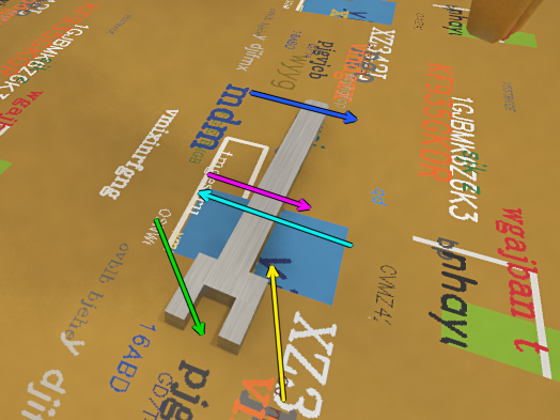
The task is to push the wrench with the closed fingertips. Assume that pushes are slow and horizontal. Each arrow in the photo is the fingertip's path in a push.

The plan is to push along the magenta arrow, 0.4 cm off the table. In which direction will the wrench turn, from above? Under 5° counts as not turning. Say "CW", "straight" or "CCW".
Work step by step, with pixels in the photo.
The push goes from [209, 174] to [308, 207].
In the photo, it goes mostly right.
The center of mass is at [266, 205].
The push's line passes above the center of mass.
Pushing right, above the center of mass, turns it clockwise.
Answer: CW
